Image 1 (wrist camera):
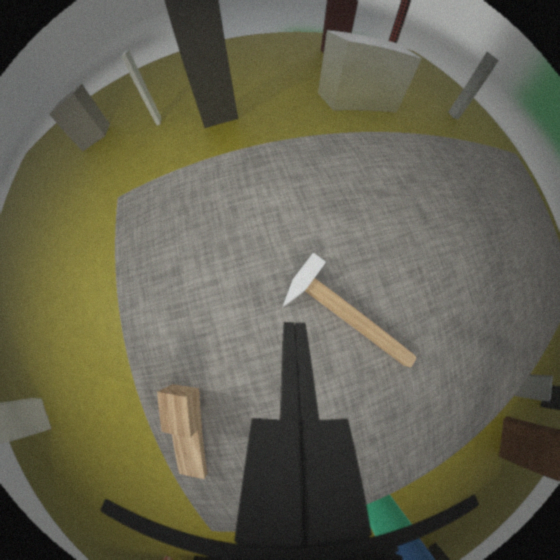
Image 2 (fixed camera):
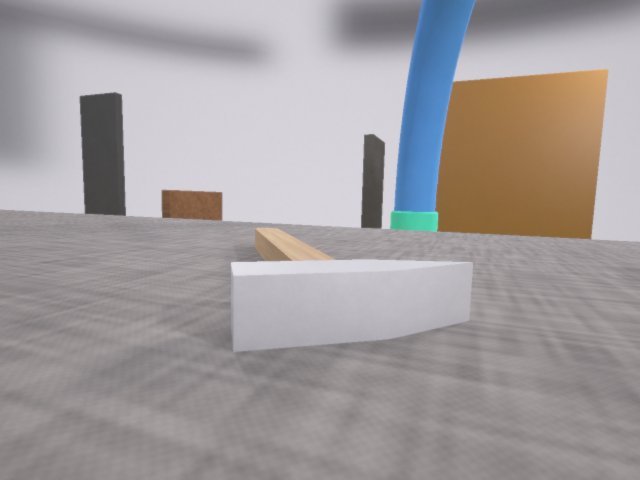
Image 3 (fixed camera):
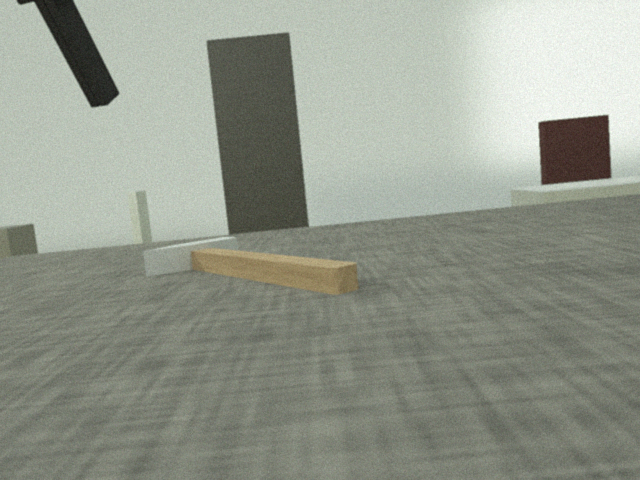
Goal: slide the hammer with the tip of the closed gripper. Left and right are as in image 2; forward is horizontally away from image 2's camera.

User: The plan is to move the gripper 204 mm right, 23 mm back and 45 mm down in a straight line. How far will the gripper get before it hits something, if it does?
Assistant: All the way
